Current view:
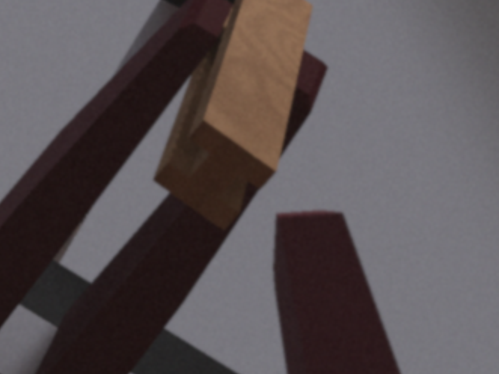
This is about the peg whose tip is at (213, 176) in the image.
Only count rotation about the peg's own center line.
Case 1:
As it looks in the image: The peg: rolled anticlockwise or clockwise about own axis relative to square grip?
Clockwise
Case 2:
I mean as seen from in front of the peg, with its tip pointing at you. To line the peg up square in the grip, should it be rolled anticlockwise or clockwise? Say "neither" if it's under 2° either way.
Anticlockwise
